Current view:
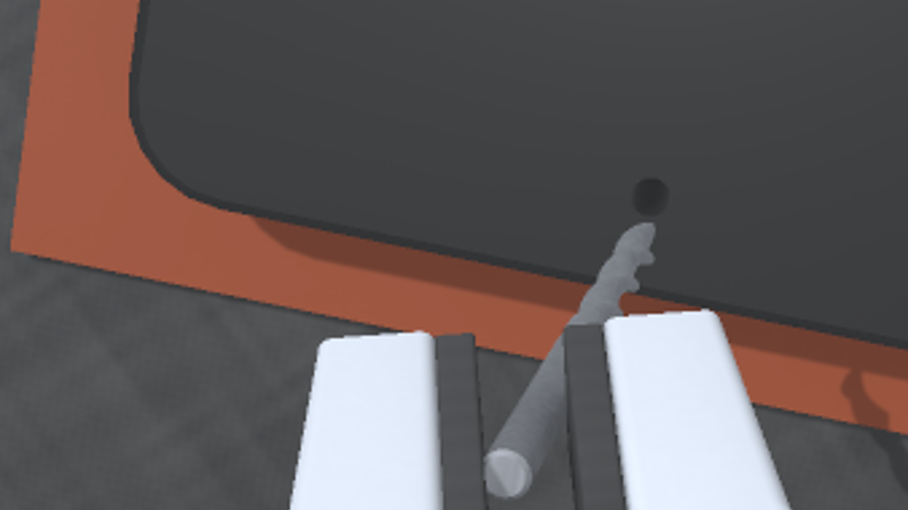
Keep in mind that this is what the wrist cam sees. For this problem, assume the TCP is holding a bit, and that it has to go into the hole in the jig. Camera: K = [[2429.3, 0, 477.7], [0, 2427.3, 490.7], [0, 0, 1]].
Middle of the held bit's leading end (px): x=642, y=239
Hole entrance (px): x=650, y=197
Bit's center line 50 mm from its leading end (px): x=520, y=449
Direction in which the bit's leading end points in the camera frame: [0.21, -0.34, 0.92]
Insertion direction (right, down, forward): [0.09, -0.34, 0.94]
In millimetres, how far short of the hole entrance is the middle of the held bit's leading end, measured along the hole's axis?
Hard to tell when looking along the axis: roughly 19 to 42 mm. A look from the side would settle it.
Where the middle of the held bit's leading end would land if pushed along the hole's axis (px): x=649, y=169
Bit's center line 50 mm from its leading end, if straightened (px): x=623, y=443
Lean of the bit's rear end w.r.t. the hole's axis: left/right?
Left
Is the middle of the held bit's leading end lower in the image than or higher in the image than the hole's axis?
Higher
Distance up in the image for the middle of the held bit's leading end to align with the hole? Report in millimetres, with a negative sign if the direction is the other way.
-2.5
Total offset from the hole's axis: 2.5 mm
